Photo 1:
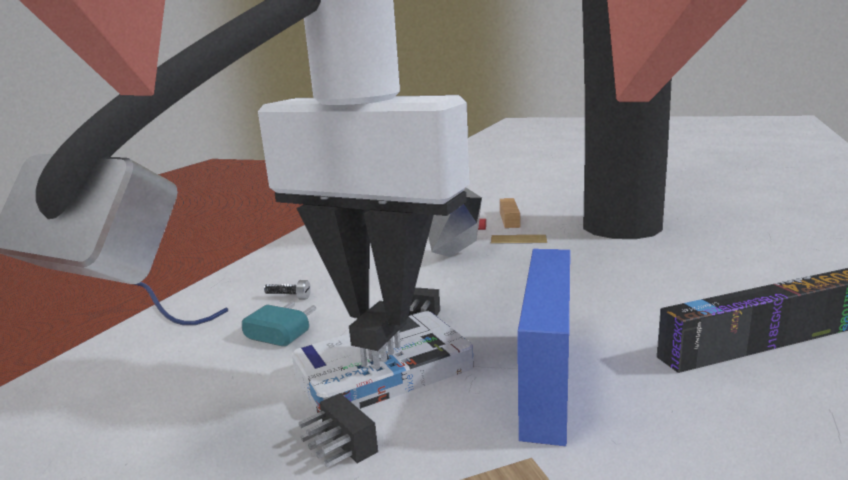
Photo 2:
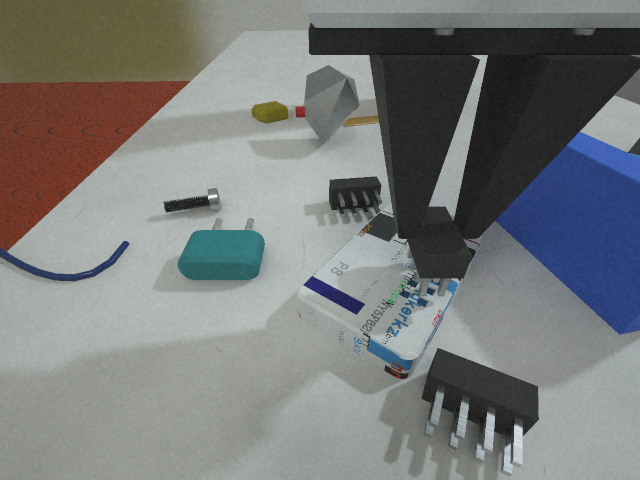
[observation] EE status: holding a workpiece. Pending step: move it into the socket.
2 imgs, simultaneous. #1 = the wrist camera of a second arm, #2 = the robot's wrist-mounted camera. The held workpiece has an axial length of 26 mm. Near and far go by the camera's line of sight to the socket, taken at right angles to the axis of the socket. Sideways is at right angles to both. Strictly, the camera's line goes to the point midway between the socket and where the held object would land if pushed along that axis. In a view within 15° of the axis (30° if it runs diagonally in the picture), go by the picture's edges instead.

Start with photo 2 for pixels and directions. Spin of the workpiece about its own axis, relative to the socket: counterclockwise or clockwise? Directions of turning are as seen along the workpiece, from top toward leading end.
Counterclockwise

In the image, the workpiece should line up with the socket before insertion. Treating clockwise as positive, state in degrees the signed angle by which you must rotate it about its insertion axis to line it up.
+36°

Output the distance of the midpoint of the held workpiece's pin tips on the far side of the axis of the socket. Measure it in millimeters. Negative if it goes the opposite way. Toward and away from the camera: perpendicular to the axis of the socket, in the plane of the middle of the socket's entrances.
0.4
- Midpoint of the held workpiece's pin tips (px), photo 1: (381, 356)
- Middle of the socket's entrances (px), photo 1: (382, 362)
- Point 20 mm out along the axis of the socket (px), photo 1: (379, 331)
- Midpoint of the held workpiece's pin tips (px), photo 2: (424, 274)
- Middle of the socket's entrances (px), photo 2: (424, 281)
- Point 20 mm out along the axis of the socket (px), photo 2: (434, 248)
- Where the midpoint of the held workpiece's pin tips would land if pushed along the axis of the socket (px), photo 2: (422, 280)
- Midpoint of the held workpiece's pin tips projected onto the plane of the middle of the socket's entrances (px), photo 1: (382, 362)
